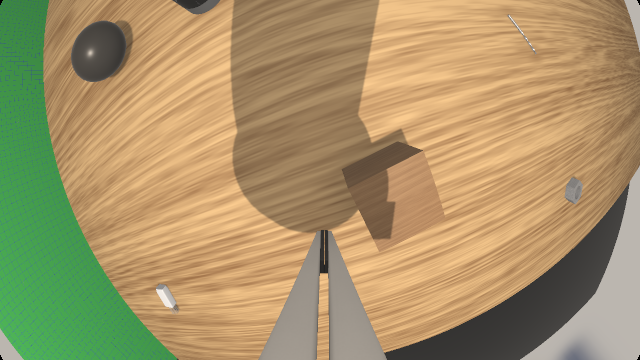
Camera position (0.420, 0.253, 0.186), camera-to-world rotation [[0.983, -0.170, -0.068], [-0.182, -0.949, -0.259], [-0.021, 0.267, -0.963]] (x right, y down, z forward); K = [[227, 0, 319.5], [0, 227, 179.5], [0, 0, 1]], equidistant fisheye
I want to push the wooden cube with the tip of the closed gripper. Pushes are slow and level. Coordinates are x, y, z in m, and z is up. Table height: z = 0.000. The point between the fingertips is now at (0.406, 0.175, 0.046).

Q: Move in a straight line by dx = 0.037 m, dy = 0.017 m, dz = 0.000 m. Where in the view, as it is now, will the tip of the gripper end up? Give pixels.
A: (373, 204)

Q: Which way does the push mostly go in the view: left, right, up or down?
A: right

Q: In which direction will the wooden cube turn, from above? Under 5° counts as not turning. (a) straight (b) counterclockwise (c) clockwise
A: c
